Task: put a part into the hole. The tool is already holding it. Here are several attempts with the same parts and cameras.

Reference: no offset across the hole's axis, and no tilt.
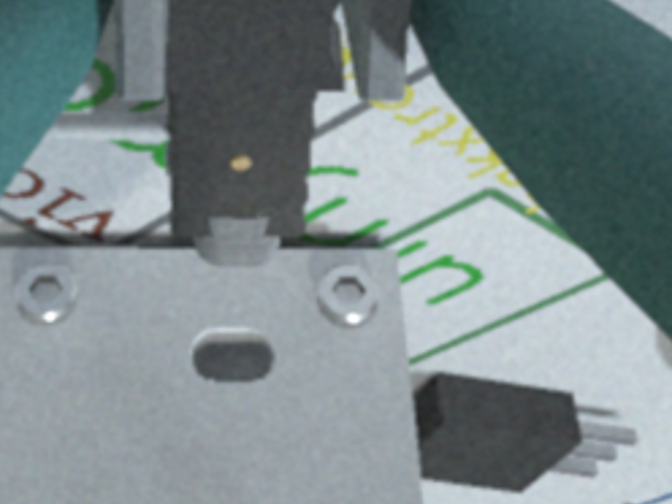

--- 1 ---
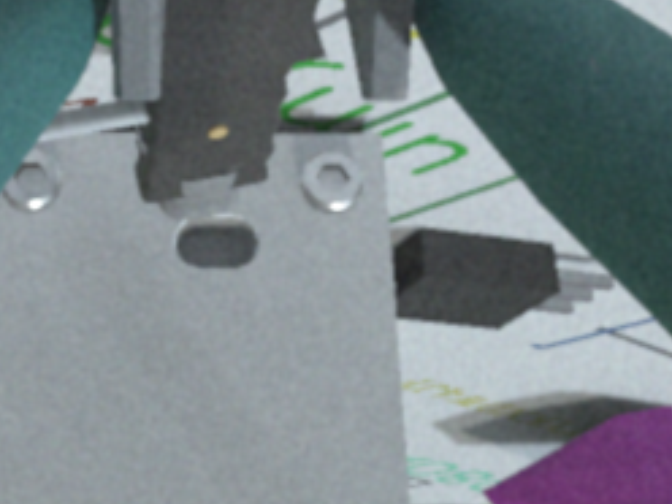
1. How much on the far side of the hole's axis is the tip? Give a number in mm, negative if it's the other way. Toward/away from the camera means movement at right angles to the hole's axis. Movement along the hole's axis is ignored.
-1
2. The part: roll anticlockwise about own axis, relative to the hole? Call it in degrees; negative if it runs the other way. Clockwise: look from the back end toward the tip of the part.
13
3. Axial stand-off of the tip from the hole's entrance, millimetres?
14 mm

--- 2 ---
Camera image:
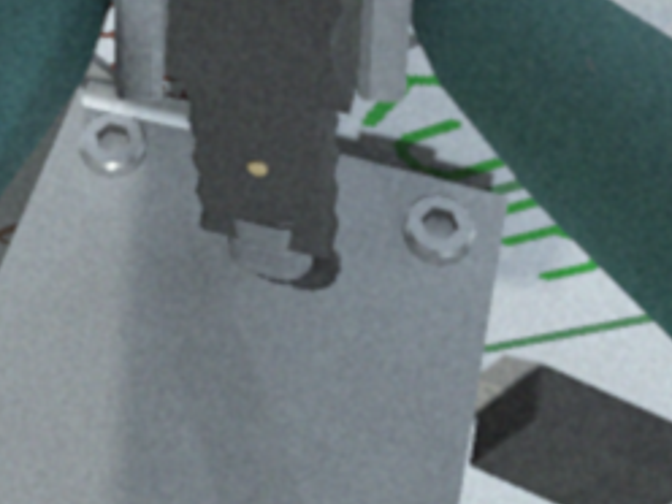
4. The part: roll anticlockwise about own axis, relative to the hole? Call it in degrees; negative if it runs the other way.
0
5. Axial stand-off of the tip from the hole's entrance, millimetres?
0 mm

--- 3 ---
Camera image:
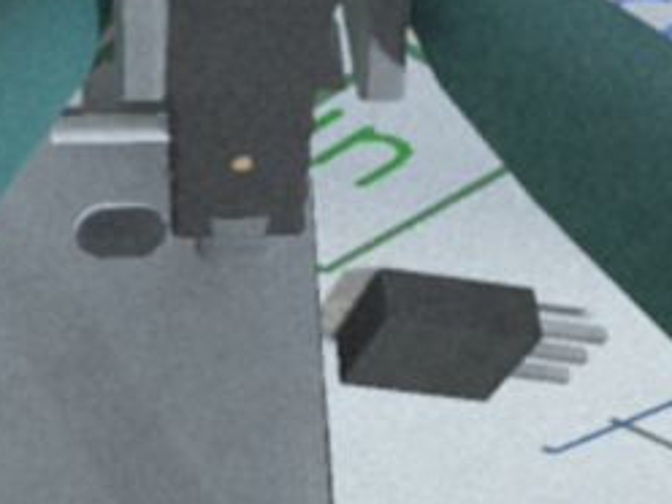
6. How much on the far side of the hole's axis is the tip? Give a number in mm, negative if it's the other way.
-3
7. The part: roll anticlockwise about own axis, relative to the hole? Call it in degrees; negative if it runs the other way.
2
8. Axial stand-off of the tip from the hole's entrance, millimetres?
0 mm

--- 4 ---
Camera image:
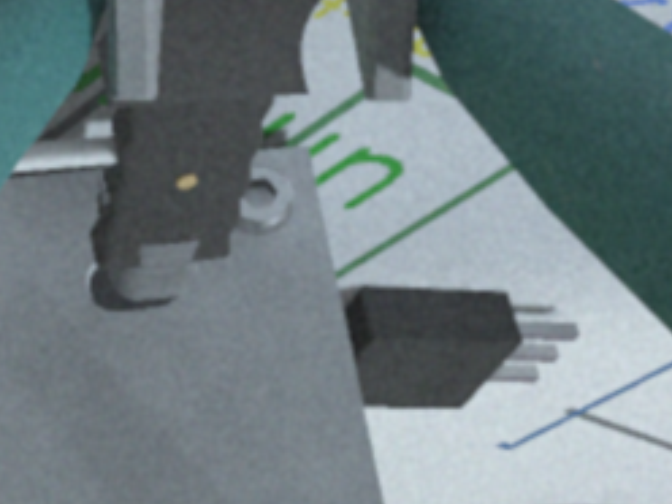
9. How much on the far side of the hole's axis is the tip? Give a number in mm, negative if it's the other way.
0
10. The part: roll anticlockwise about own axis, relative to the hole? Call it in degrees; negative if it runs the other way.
5
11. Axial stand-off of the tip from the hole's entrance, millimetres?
1 mm

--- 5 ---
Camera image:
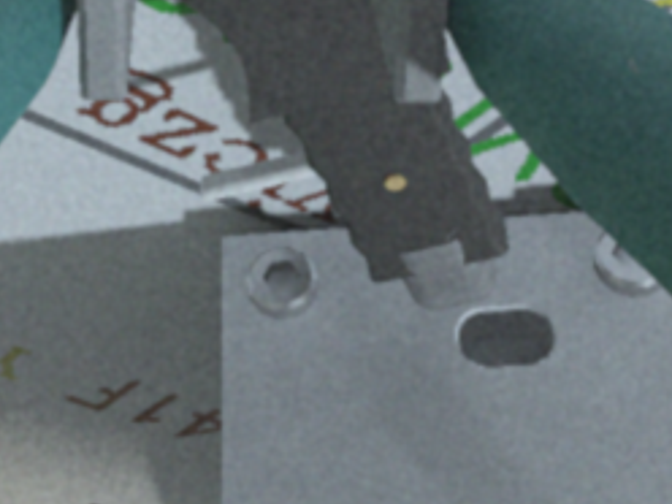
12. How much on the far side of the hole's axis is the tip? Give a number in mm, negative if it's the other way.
1
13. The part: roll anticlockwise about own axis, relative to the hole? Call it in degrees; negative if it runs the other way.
0
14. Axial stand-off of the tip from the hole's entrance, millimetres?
7 mm

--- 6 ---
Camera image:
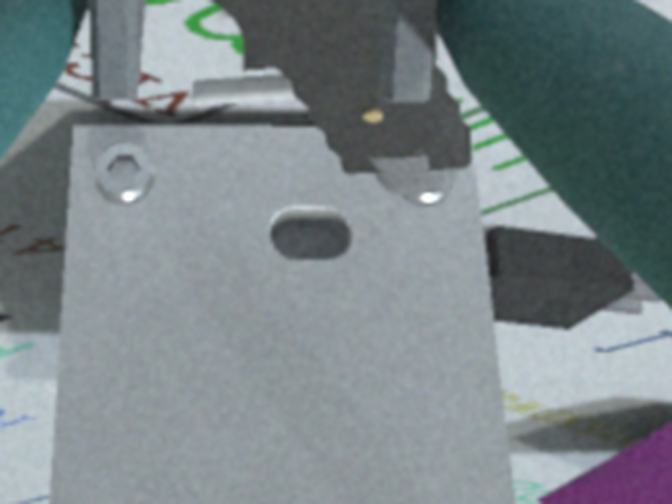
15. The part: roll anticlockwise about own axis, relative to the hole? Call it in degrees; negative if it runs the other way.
-5
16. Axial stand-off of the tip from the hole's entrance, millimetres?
17 mm

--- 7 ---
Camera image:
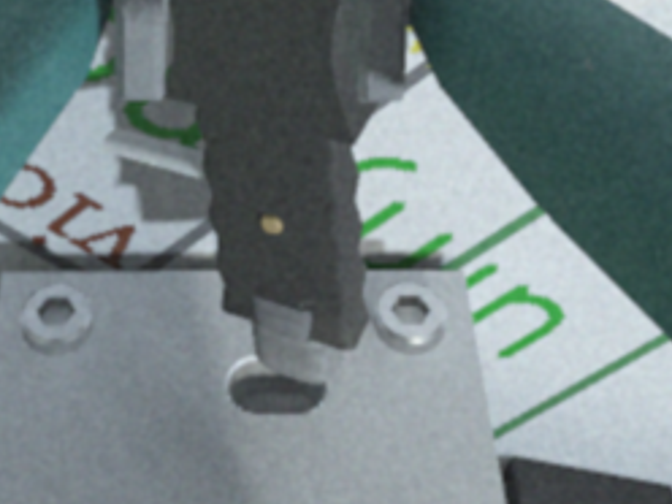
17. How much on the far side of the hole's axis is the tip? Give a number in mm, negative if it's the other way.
-1
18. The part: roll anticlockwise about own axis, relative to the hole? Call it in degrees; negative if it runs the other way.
-26
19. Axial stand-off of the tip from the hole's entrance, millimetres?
5 mm
